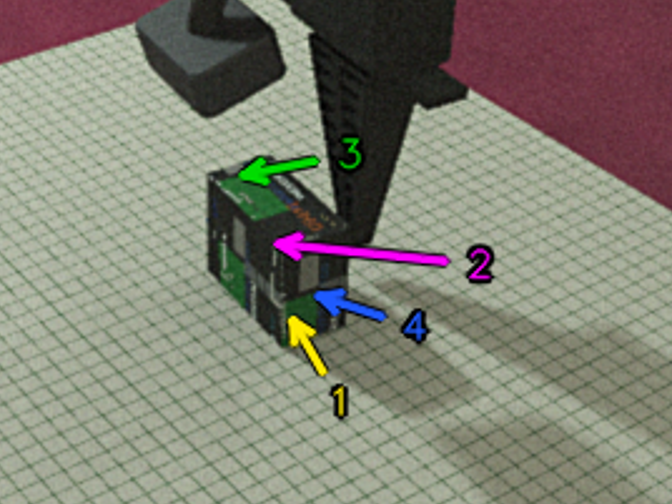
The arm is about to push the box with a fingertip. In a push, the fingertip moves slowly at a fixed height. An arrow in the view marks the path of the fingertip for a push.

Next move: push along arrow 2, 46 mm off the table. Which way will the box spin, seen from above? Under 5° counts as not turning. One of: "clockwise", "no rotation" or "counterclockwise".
clockwise
